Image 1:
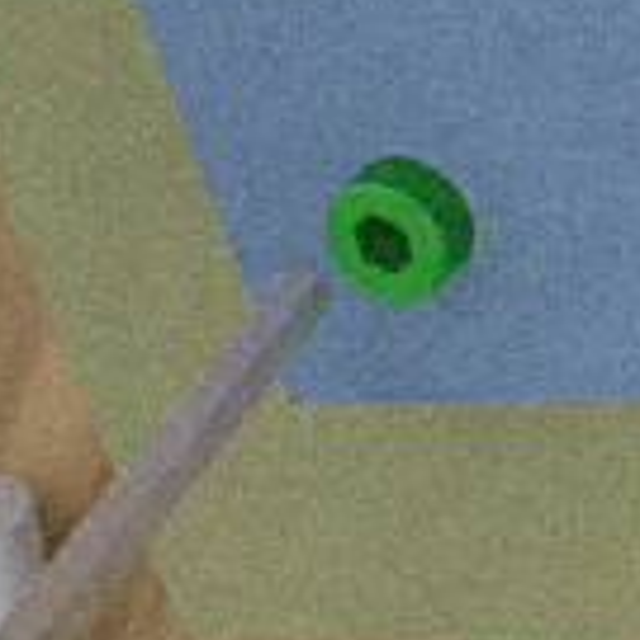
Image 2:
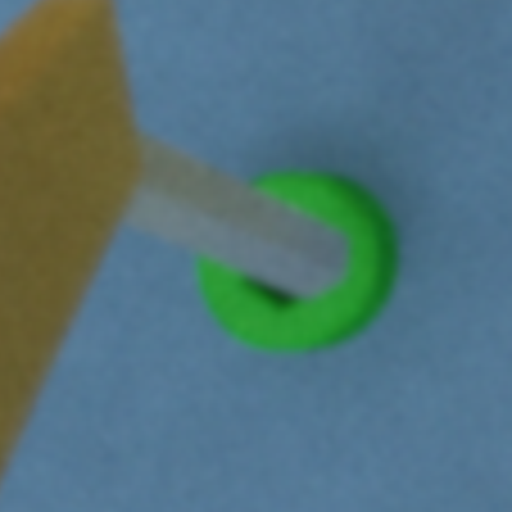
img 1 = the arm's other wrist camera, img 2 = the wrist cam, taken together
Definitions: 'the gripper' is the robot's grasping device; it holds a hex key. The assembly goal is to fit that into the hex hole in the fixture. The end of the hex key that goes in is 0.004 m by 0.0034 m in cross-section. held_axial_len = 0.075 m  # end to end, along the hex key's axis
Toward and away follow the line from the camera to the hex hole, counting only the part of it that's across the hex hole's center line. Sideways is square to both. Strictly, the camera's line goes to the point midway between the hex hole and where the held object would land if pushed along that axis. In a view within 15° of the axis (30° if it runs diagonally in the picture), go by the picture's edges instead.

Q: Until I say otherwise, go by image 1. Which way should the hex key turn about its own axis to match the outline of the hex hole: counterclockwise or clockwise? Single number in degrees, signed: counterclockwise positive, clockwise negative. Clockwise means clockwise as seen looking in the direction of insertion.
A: -3
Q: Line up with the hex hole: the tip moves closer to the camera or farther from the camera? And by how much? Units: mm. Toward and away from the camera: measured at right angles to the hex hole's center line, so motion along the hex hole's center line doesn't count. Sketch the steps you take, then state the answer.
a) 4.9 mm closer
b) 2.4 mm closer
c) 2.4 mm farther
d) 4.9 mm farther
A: Image 1: tip at (309, 284), hex hole at (381, 247)
Image 2: tip at (313, 259), hex hole at (284, 261)
Let g be the gap along the axis, d the offset away from image 1's camera, and s the offset downward in image 1
s ≈ -1.4 mm
In image 1 it looks 4.7 mm out along the axis: 0.69 g + 0.73 d = 4.7
In image 2 it looks -1.3 mm out along the axis: 0.32 g - 0.82 d + 0.48 s = -1.3
Solving: g = 4.2 mm, d = 2.4 mm
Final answer: b
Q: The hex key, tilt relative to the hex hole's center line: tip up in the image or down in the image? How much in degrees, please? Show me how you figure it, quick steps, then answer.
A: Tip at (309, 284)
20 mm back along its center line: (135, 507)
If it were straight, that would be at (116, 465)
The difference has a component of 43.2 px down in the image
At about 18.29 px/mm, that's 43.2 / 18.29 = 2.4 mm
Its back end leans asin(2.4 / 20) = 7° that way, so its tip points up in the image
Final answer: 7° up
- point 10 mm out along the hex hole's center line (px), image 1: (296, 328)
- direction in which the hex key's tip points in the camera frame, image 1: [0.30, -0.57, 0.76]
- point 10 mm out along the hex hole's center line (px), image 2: (211, 262)
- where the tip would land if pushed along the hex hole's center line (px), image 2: (342, 259)
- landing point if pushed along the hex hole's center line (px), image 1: (344, 251)
